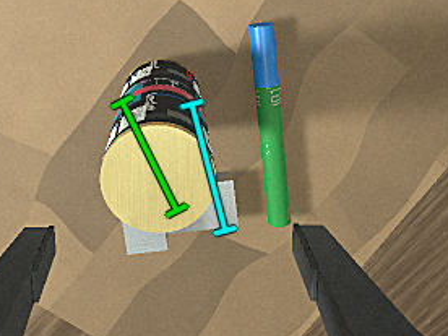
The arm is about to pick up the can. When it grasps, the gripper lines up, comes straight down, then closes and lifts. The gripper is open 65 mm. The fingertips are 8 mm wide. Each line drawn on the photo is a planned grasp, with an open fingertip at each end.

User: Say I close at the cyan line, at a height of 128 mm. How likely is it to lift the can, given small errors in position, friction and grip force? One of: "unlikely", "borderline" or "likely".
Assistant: unlikely
